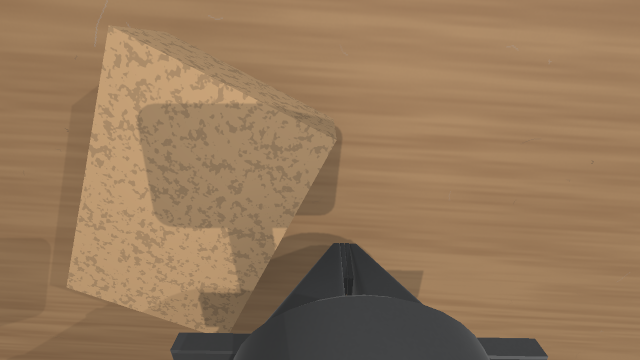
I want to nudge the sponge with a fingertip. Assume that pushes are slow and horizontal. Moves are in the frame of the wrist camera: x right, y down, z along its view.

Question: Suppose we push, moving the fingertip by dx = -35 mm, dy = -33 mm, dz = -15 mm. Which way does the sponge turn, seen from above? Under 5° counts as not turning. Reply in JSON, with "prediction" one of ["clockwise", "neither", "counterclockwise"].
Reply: {"prediction": "counterclockwise"}

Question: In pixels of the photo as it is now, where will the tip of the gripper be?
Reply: (258, 178)

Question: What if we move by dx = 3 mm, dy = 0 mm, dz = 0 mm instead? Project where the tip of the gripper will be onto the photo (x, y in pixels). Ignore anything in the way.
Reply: (351, 251)

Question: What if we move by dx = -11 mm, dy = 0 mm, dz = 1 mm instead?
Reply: (318, 250)

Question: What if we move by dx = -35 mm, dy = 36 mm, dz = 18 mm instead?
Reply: (272, 313)
